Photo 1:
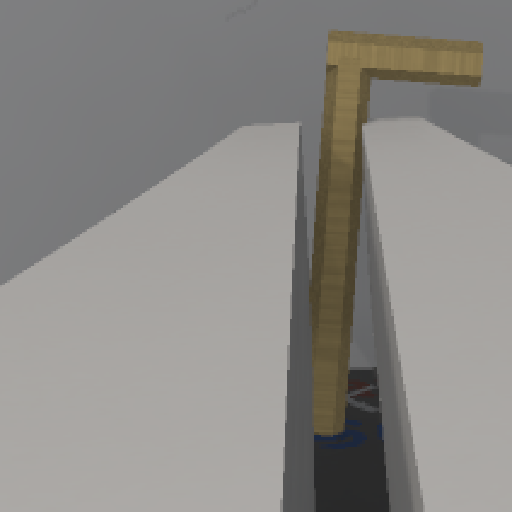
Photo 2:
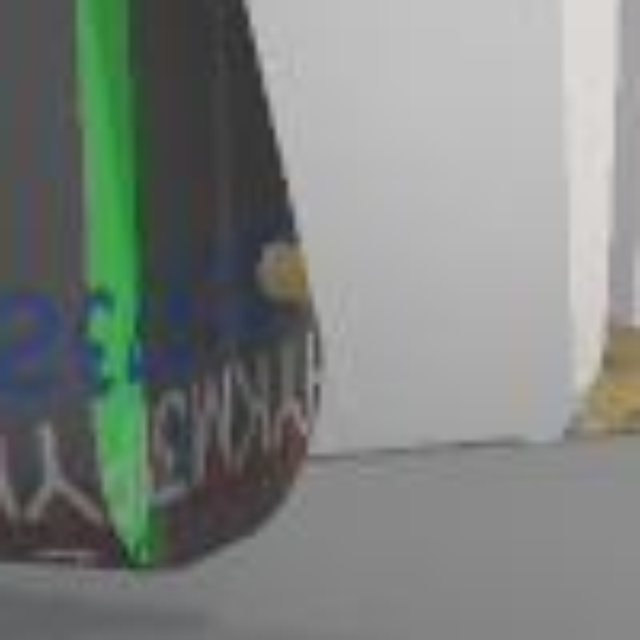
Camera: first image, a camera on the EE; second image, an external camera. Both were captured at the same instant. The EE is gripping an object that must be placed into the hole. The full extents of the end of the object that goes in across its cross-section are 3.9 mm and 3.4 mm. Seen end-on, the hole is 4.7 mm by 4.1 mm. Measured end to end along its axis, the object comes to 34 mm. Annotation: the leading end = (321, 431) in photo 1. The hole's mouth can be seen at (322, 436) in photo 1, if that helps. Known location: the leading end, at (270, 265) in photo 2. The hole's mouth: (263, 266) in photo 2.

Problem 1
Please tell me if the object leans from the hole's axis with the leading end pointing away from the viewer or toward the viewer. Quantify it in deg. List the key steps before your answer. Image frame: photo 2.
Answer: If it were straight, the object would be seen about 66° from end-on
It's seen about 60° from end-on
Its back end leans 66 - 60 = 6° toward the viewer, so its leading end points away from the viewer
=> 6° away
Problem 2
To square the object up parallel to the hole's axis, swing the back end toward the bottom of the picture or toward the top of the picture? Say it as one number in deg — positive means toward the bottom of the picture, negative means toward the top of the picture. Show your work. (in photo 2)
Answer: Leading end at (270, 265)
20 mm back along its center line: (529, 329)
If it were straight, that would be at (549, 280)
The difference has a component of 50.2 px toward the bottom of the picture
At about 15.39 px/mm, that's 50.2 / 15.39 = 3.3 mm
Its back end leans asin(3.3 / 20) = 9° that way, so its leading end points toward the top of the picture
=> -9
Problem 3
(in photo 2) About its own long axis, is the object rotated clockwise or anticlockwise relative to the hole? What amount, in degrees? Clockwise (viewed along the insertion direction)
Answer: 0°
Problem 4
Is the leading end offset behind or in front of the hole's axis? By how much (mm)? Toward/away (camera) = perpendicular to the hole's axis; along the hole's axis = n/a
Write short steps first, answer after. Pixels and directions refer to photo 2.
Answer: Photo 2: leading end at (270, 265), hole at (263, 266)
Photo 1: leading end at (321, 431), hole at (322, 436)
Let g be the gap along the axis, d the offset away from photo 2's camera, and s the offset downward in photo 2
s ≈ -0.1 mm
In photo 2 it looks 0.5 mm out along the axis: 0.91 g + 0.41 d = 0.5
In photo 1 it looks -0.1 mm across the axis (right is positive): -0.98 d + 0.21 s = -0.1
Solving: g = 0.5 mm, d = 0.1 mm
=> 0.1 mm behind
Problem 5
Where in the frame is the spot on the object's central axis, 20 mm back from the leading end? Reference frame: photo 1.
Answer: (339, 197)
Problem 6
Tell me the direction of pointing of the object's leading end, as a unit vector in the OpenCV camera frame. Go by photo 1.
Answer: [-0.08, 1.00, -0.05]
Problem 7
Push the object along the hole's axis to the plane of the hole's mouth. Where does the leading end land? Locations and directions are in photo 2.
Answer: (263, 265)
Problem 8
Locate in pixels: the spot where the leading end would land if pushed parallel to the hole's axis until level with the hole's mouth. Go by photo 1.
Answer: (321, 436)
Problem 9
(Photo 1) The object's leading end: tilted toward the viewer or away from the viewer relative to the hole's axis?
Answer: toward
